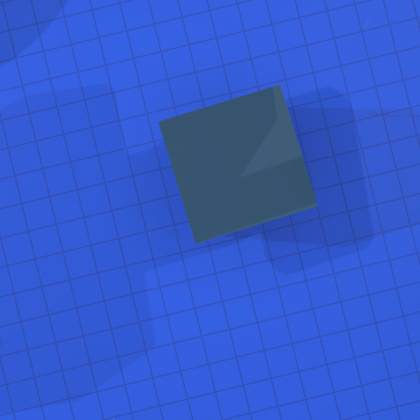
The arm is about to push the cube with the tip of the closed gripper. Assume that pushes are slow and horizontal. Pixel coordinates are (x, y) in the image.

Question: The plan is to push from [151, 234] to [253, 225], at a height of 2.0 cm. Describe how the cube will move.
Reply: It slides, and turns counterclockwise by about 45° (seen from above).
